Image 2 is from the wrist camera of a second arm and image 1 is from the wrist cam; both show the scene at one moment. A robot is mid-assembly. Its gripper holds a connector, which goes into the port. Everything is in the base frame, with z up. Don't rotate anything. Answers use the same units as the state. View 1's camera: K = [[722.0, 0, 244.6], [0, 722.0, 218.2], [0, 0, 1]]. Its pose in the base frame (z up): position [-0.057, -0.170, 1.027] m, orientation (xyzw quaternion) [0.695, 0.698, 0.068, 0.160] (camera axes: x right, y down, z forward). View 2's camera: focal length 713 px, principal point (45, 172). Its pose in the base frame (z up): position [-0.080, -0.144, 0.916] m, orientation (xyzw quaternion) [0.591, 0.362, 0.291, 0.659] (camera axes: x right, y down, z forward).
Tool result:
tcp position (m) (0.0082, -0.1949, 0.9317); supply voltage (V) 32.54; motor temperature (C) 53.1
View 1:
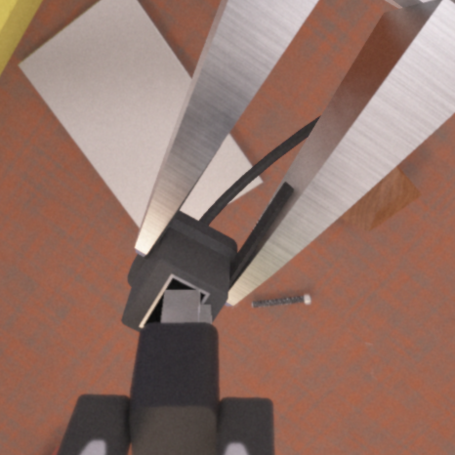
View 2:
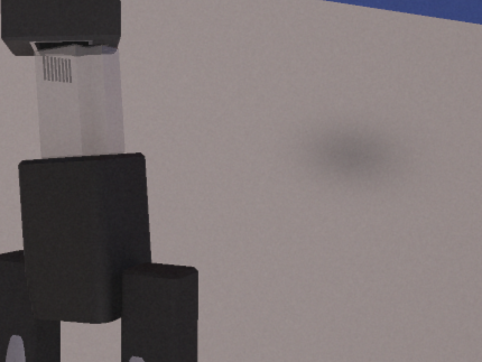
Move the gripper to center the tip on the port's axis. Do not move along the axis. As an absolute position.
(0.0073, -0.1966, 0.9320)

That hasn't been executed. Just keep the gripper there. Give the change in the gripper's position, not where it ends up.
(0.0000, 0.0000, 0.0000)

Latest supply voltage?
32.54 V
